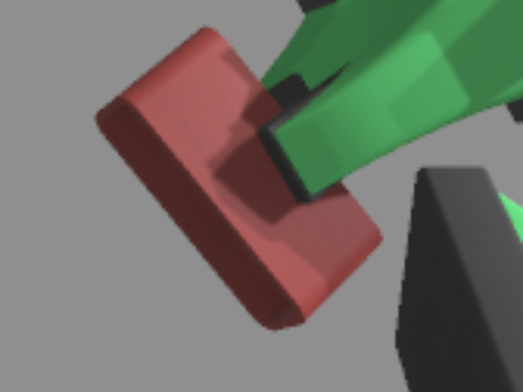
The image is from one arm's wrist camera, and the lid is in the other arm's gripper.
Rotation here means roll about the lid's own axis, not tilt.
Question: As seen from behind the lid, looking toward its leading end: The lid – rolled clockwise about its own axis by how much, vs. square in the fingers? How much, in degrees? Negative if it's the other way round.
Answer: 9
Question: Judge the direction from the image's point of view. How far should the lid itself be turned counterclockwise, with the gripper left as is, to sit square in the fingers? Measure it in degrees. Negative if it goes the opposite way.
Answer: -9
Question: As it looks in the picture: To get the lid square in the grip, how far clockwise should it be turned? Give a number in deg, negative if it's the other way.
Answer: 9
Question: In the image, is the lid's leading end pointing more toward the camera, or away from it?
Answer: toward
